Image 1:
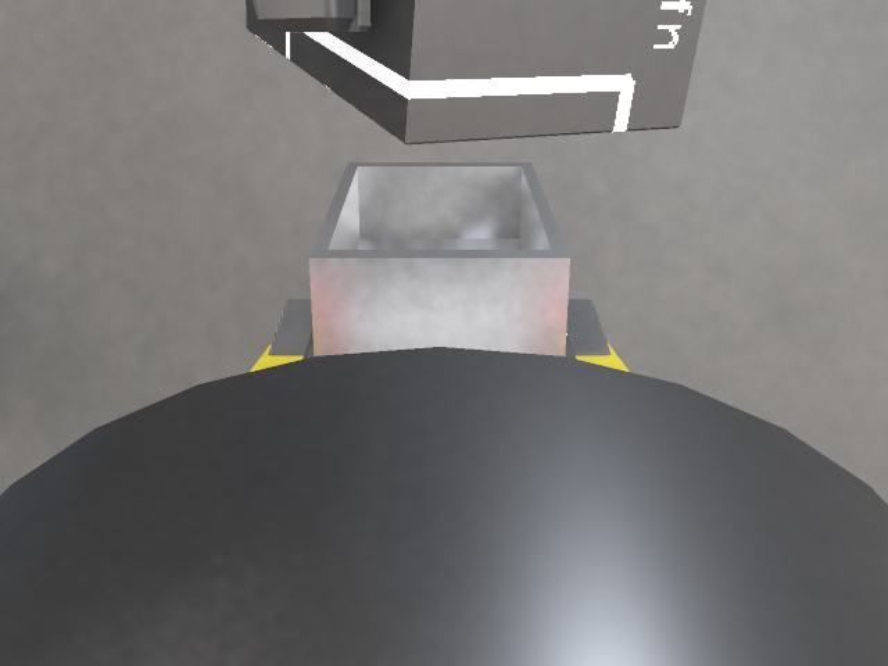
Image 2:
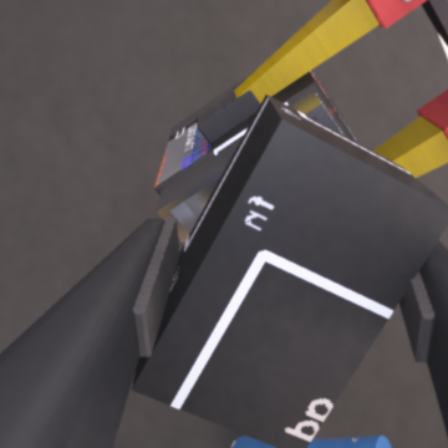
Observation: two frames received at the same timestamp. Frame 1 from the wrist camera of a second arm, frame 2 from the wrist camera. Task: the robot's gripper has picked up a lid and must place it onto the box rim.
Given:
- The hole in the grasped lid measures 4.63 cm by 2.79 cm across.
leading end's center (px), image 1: x=438, y=74
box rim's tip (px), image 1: x=439, y=201
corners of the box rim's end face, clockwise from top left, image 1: x=347, y=162, x=531, y=162, x=570, y=257, x=308, y=257
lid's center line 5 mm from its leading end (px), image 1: x=442, y=30
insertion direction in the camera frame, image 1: [0.00, 0.93, 0.37]
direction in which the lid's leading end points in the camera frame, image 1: [-0.09, 0.88, 0.46]
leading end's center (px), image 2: x=274, y=237
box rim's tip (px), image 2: x=269, y=202
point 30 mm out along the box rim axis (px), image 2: x=280, y=278
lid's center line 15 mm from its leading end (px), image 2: x=283, y=270
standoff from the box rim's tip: 15 mm
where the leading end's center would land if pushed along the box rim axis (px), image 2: x=269, y=202
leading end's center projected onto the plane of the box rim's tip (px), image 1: x=438, y=201
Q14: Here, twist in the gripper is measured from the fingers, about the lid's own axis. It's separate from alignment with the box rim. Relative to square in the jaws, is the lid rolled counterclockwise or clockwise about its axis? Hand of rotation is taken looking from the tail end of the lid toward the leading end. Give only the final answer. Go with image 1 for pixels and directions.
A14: clockwise
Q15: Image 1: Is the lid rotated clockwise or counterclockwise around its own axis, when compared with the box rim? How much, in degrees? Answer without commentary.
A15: 27 deg counterclockwise
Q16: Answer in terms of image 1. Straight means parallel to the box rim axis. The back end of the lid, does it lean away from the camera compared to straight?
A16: No
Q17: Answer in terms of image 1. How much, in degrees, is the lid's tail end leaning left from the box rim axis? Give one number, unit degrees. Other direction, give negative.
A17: -5
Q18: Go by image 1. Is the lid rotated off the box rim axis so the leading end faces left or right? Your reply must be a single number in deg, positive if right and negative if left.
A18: -5
